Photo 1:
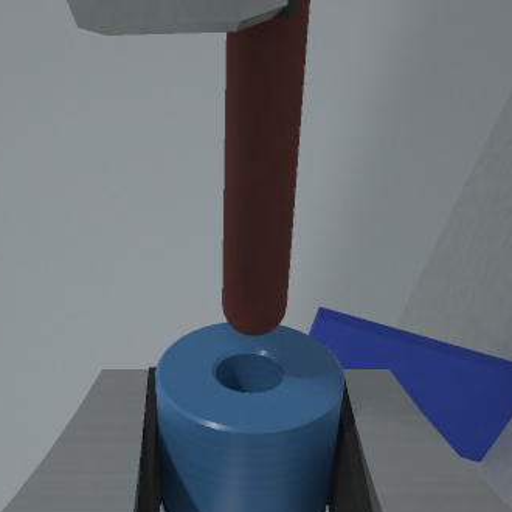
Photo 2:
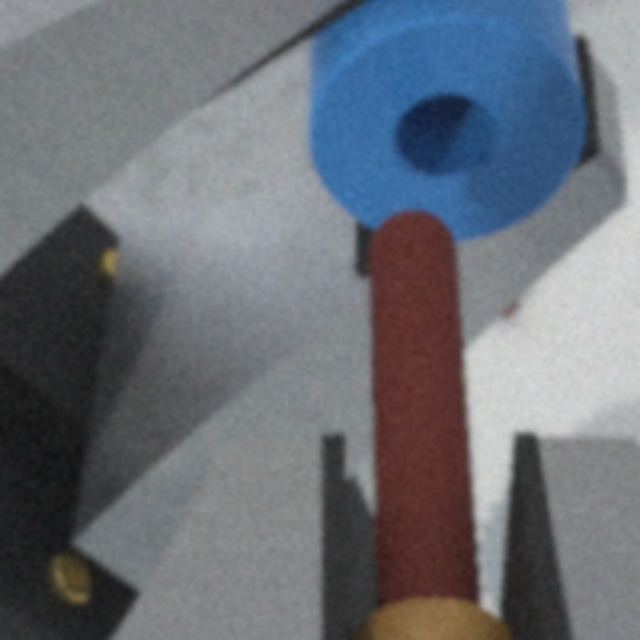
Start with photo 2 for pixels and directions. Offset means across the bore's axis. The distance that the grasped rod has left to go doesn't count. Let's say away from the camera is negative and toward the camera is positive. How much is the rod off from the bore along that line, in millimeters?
-1.8 mm

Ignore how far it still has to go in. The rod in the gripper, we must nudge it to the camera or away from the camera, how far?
To the camera, 1.8 mm.

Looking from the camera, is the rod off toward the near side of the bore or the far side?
Far side

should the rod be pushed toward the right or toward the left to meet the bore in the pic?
toward the right

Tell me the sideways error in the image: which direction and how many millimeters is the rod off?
Left, 3.1 mm
